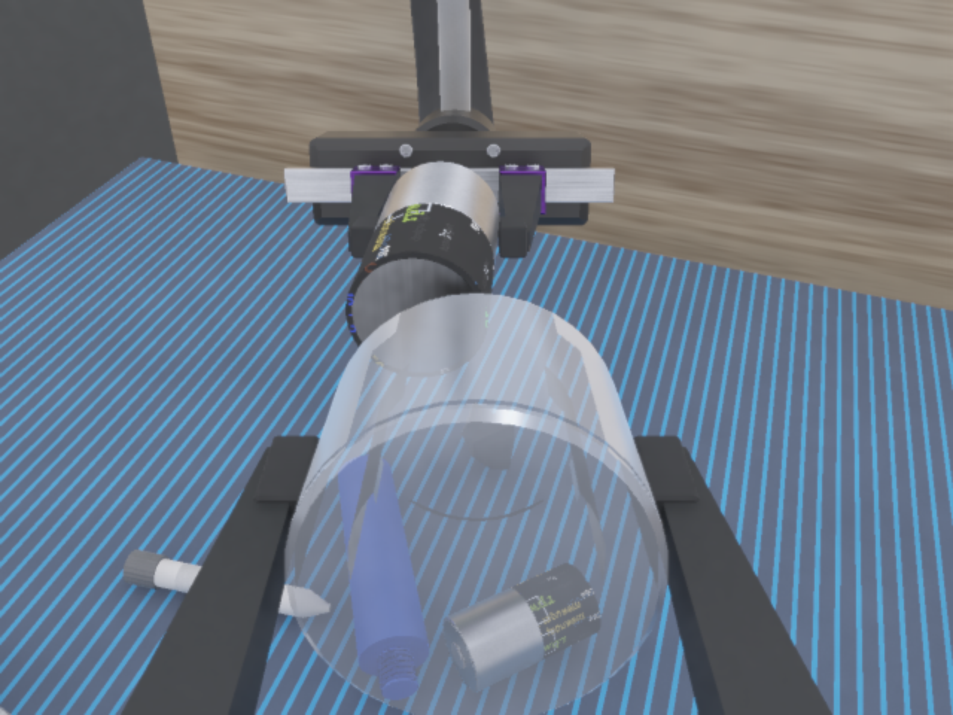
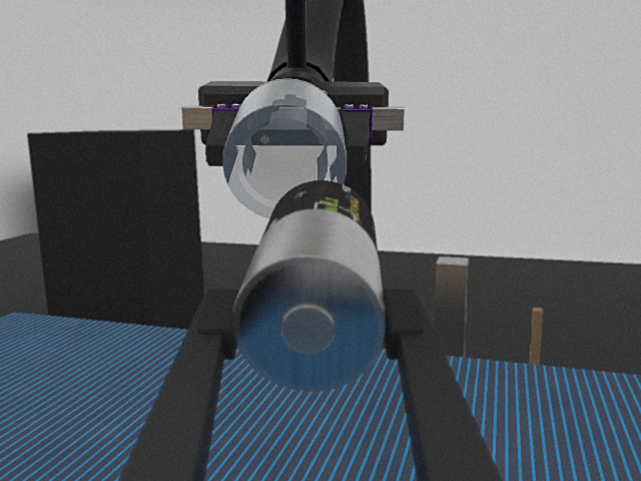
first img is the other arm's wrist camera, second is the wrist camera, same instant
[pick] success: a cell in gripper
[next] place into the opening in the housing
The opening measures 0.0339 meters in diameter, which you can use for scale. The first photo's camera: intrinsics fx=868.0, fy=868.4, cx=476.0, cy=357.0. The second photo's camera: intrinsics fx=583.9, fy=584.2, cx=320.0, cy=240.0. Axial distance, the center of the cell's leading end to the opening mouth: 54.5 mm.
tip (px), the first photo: (416, 317)
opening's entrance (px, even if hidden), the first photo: (476, 428)
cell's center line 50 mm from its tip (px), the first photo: (438, 231)
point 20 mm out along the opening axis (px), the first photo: (476, 378)
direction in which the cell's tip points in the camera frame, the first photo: [-0.06, 0.52, -0.85]
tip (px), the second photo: (321, 231)
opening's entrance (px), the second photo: (284, 165)
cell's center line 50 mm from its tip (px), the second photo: (311, 304)
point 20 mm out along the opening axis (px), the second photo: (282, 185)
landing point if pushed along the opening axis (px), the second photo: (319, 167)
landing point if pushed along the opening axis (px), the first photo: (396, 431)
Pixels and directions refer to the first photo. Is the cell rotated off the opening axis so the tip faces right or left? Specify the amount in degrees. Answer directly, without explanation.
left, 2.9°
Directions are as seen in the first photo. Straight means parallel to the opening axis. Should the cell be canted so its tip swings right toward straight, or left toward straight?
Right
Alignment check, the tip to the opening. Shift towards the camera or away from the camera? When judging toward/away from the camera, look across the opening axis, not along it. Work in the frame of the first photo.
towards
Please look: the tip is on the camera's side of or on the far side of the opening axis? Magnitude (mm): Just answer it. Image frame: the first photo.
far side, 2 mm
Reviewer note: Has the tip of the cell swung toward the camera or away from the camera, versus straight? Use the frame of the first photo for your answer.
The tip has swung 8.1° away from the camera.
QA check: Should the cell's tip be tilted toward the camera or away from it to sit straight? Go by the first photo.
The tip should be tilted 8.1° toward the camera.
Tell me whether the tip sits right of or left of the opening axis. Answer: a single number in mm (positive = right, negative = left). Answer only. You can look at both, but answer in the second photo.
14
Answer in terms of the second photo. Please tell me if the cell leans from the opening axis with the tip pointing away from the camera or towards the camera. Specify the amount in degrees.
away, 7.6°
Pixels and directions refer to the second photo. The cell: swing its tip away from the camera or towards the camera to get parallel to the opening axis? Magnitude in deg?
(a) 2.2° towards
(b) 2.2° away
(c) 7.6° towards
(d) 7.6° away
c
